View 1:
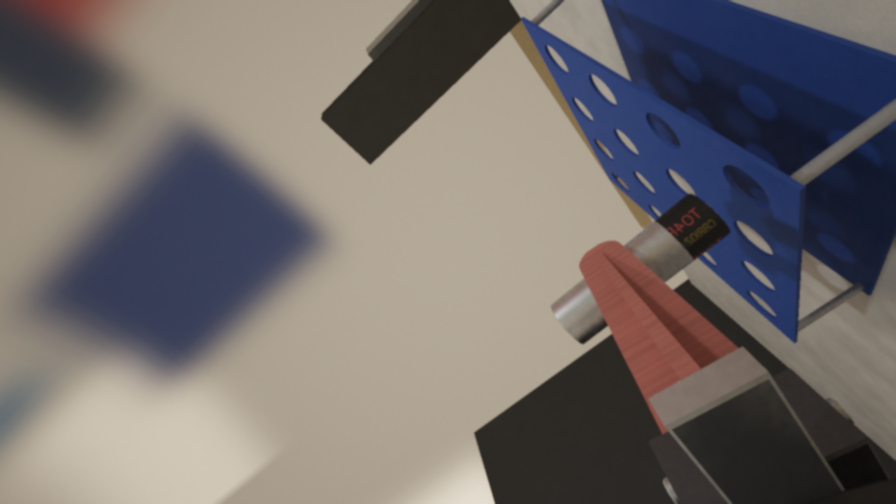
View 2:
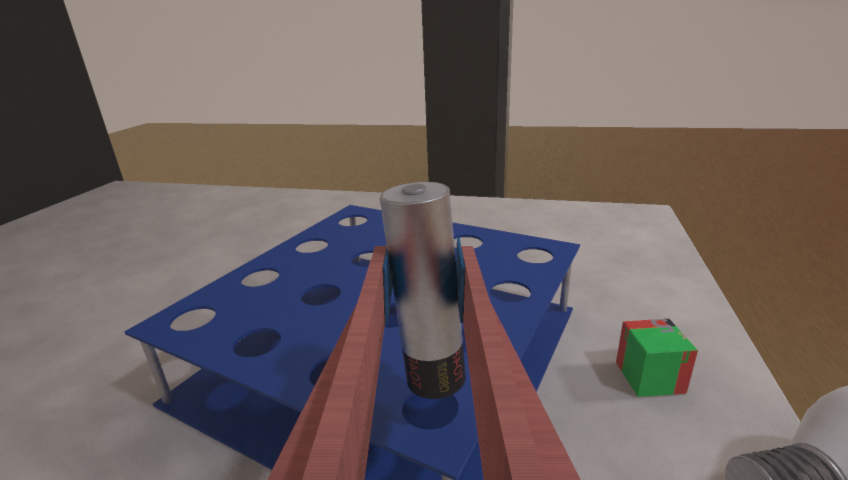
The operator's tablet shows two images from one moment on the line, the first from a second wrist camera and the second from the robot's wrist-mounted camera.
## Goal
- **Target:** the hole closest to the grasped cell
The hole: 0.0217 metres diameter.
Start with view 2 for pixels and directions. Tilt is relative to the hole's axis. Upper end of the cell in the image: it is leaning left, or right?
left

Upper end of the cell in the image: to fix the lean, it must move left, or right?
right

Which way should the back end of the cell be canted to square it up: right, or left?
It should be canted right.

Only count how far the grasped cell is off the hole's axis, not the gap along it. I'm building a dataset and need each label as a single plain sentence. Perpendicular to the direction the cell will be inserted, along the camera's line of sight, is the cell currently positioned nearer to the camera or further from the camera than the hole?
It is positioned nearer to the camera.

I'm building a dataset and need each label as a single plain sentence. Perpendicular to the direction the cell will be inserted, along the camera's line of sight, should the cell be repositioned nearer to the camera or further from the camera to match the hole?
It should be repositioned further from the camera.

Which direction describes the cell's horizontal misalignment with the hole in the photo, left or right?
Right

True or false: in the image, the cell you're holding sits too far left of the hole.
False

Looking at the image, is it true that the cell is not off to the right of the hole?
No

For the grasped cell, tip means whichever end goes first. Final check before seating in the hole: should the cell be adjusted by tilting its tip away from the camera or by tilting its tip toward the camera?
It should be adjusted by tilting its tip 2.5° away from the camera.

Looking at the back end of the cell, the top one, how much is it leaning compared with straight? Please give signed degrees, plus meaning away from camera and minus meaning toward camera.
+2.5°

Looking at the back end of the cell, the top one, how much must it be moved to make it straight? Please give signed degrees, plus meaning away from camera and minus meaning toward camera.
-2.5°
